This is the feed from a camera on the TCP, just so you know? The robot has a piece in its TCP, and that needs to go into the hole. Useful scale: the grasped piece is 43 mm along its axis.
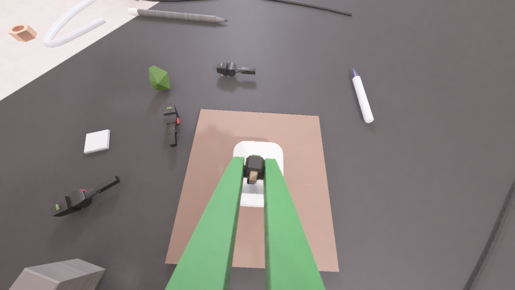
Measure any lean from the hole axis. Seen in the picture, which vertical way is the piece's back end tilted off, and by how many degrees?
Down, 2°
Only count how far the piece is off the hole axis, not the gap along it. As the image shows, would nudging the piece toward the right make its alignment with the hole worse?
Yes
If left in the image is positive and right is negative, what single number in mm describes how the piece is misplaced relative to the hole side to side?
-1.6 mm
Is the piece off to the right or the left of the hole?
It's off to the right.
